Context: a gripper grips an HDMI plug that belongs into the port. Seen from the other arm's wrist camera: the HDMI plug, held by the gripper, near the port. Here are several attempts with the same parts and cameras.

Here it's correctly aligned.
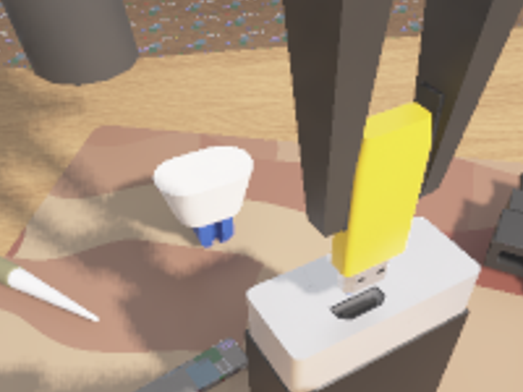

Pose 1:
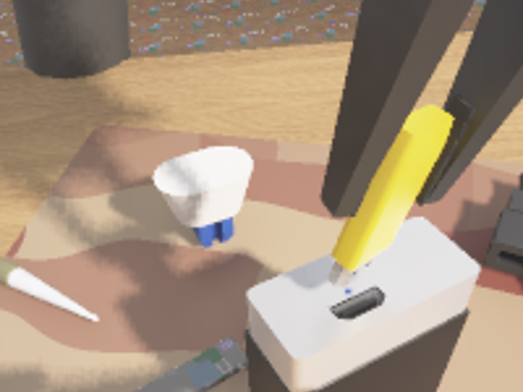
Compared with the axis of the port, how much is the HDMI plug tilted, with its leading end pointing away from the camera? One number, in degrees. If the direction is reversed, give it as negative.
-5
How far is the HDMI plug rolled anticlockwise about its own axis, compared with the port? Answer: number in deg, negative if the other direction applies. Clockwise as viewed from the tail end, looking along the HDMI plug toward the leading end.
17
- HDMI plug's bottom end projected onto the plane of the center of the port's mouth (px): (346, 293)

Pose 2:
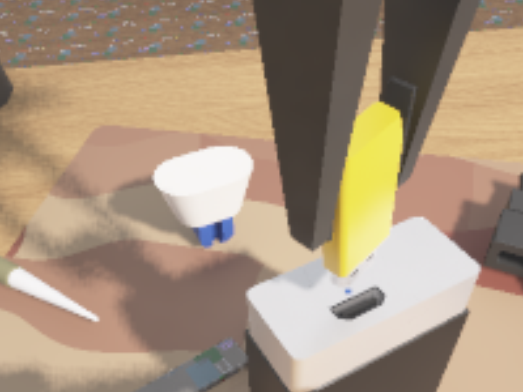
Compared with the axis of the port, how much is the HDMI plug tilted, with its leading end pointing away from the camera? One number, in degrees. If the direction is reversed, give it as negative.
9
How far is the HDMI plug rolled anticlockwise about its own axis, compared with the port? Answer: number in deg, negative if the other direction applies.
15
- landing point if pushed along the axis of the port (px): (351, 296)

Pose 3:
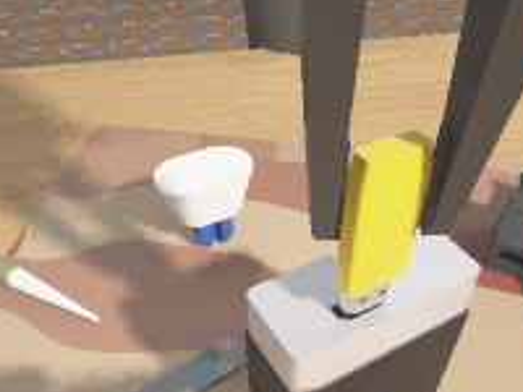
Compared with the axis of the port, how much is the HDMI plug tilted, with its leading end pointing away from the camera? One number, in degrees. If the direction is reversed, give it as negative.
-3
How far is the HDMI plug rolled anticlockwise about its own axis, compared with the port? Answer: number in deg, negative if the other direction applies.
-1
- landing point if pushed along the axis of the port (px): (364, 310)

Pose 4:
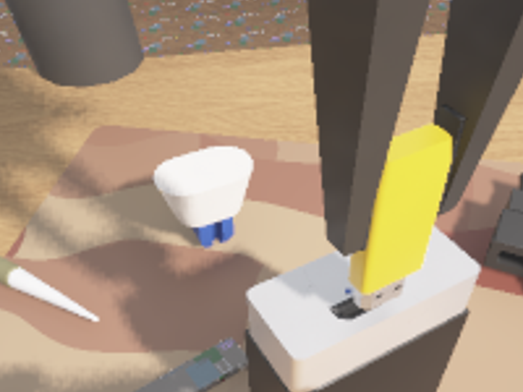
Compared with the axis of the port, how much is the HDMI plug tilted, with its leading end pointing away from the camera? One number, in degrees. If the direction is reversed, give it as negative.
0
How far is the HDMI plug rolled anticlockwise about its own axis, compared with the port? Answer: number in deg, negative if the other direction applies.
0
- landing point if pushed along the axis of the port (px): (377, 311)

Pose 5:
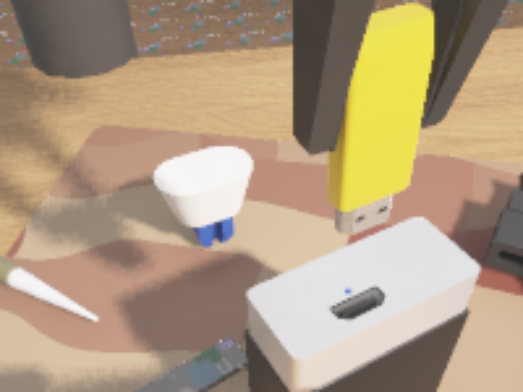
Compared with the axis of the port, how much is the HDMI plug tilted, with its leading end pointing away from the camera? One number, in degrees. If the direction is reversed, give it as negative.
-1
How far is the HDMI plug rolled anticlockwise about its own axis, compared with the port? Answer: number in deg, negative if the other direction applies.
-2
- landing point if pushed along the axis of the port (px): (352, 297)

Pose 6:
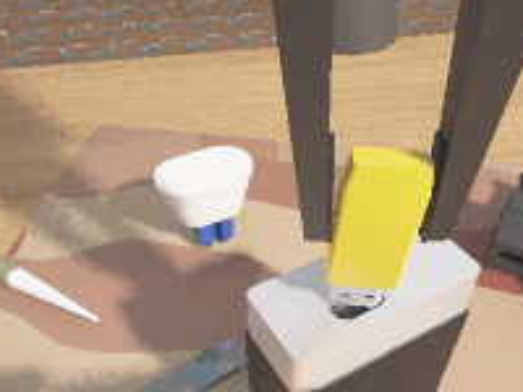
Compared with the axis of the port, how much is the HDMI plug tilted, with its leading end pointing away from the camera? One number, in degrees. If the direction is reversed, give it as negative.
1
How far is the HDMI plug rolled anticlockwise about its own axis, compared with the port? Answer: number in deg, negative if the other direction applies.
-33
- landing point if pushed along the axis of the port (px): (354, 302)
